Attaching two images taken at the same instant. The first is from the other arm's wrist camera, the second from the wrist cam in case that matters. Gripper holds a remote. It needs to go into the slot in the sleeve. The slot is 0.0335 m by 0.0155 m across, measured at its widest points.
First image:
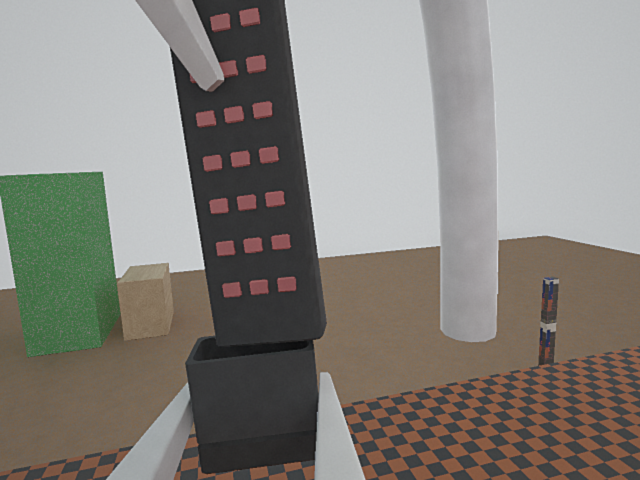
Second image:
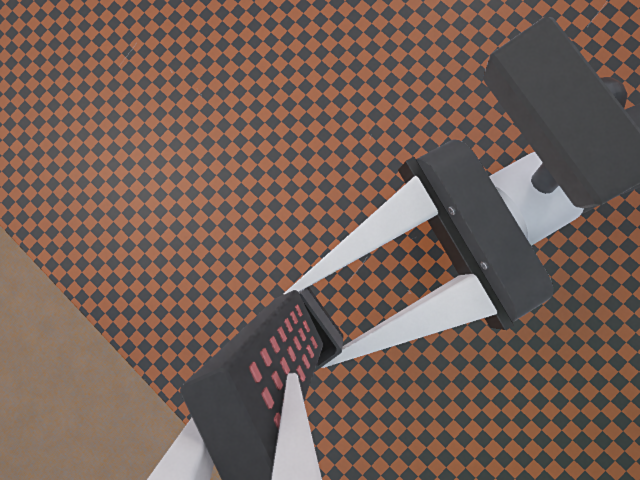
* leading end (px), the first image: (273, 335)
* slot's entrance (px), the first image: (252, 343)
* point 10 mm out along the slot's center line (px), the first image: (249, 312)
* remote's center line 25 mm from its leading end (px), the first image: (262, 255)
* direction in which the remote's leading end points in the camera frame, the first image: [0.13, 0.99, 0.10]
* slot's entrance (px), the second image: (306, 332)
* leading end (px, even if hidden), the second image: (298, 322)
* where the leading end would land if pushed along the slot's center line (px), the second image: (298, 322)
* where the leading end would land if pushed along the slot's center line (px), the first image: (274, 340)

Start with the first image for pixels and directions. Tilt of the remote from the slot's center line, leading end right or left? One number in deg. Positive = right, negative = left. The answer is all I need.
1.8

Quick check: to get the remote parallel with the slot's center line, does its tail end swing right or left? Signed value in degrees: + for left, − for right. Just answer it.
-1.8

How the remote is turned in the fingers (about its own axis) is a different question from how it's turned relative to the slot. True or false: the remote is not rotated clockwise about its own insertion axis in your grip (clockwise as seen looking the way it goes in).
True

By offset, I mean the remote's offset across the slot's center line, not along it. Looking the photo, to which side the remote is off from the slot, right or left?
Right

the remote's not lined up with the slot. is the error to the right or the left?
to the right

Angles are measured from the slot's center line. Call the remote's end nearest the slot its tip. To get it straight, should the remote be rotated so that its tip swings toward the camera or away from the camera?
Away from the camera

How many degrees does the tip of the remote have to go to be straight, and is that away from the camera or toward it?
4.5°, away from the camera

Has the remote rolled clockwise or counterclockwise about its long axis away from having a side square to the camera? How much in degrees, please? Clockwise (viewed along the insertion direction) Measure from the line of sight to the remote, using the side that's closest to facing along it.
15.9 deg clockwise

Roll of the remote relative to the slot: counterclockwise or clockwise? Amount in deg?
10.8 deg clockwise

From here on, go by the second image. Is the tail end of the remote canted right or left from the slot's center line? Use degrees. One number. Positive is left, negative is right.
2.2

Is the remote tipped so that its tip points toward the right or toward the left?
Its tip points toward the right.
